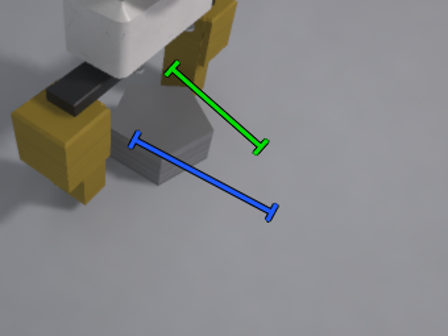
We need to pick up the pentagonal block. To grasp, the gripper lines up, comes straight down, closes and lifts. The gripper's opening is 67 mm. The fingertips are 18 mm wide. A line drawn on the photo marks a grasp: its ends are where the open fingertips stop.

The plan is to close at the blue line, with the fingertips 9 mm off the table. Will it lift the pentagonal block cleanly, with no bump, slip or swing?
No
